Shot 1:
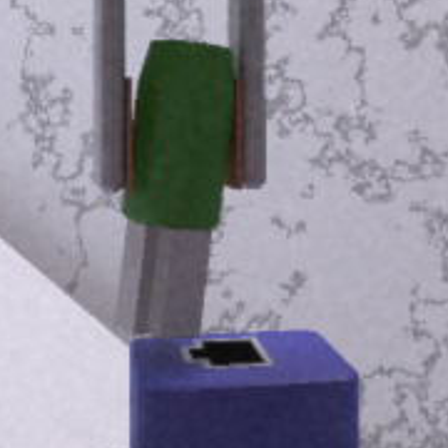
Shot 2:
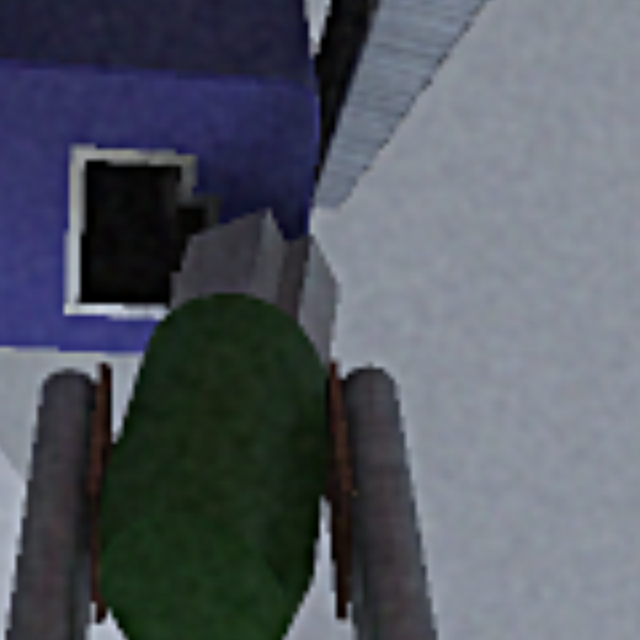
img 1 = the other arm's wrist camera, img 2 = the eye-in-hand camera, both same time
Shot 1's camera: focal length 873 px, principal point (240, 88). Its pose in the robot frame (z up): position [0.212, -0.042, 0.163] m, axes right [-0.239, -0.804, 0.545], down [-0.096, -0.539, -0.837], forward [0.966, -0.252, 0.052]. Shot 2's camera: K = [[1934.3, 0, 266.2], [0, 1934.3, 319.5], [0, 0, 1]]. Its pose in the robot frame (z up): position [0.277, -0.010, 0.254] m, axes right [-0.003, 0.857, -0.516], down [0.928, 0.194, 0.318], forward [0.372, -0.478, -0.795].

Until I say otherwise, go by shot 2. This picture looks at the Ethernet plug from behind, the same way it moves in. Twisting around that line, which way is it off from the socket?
Counterclockwise.
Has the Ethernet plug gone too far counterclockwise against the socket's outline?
Yes
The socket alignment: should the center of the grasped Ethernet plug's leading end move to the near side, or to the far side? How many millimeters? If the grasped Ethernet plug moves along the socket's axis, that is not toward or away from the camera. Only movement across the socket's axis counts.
2.4 mm to the near side
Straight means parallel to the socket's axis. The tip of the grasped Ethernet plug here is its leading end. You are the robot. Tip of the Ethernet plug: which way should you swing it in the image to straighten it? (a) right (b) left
b
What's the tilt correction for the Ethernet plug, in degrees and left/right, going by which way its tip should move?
7° left
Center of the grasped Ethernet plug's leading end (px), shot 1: (156, 328)
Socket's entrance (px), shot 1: (231, 352)
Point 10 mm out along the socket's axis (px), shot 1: (231, 280)
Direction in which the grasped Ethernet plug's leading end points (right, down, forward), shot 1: [-0.12, 0.99, -0.05]
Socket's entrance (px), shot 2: (128, 235)
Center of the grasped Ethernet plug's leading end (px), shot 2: (261, 283)
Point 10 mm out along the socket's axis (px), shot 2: (124, 295)
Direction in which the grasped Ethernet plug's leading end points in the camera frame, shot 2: [0.10, -0.48, 0.87]
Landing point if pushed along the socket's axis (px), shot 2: (260, 264)
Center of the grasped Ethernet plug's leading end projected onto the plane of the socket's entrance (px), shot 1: (156, 352)
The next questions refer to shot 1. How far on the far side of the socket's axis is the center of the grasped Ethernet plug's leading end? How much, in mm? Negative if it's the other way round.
+0.6
